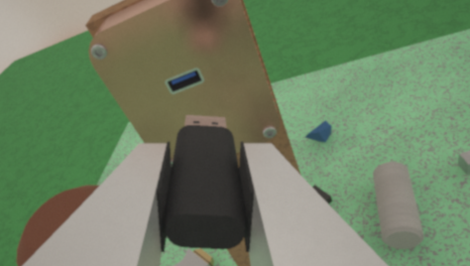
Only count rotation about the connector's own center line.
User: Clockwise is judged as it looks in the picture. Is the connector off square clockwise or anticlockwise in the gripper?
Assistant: clockwise

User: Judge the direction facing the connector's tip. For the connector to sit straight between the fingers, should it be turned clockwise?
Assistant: yes

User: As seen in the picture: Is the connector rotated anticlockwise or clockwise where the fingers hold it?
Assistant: clockwise
